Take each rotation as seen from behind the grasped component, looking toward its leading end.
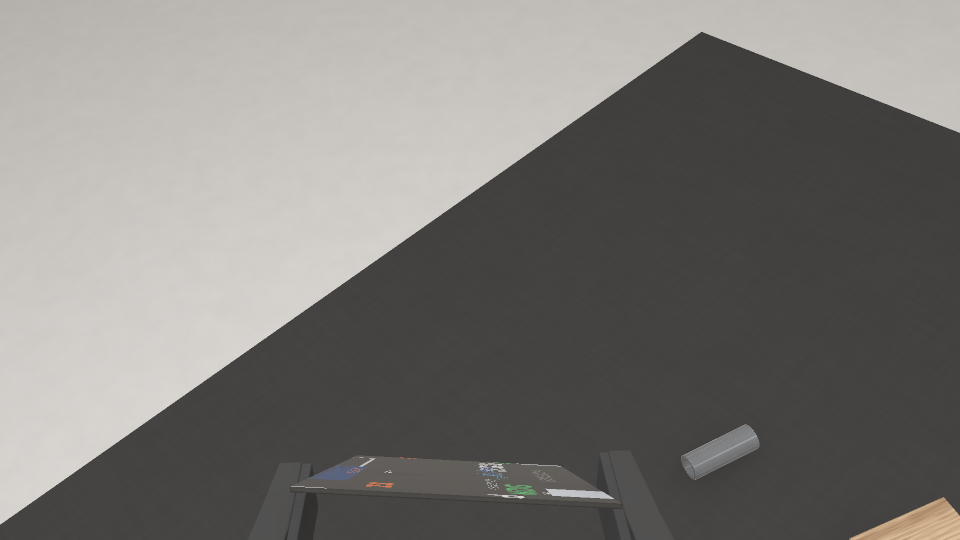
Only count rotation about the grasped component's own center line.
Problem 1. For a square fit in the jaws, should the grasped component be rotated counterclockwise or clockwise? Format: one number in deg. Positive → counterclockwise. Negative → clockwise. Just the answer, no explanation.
5
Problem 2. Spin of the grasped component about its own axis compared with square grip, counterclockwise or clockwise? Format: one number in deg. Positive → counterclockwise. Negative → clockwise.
-5
